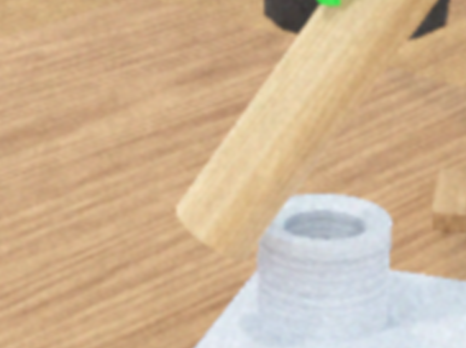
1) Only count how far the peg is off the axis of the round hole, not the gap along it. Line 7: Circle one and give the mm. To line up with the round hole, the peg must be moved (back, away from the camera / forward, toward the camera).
Back, away from the camera, 22.2 mm
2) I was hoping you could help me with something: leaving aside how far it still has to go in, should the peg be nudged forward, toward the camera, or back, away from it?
back
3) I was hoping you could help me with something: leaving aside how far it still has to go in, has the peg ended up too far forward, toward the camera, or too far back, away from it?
forward
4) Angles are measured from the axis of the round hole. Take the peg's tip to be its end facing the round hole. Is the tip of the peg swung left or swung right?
It's swung left.
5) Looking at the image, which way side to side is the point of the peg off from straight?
Left
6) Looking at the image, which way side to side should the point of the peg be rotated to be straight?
Right
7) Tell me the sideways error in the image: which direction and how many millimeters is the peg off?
Left, 27.0 mm
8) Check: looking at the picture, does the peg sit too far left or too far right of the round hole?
Too far left
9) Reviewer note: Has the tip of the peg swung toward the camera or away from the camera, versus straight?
The tip has swung 4° toward the camera.
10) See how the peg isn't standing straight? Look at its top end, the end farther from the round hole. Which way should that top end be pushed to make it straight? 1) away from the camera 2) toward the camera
2
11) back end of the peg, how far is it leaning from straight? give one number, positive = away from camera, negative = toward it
+4°
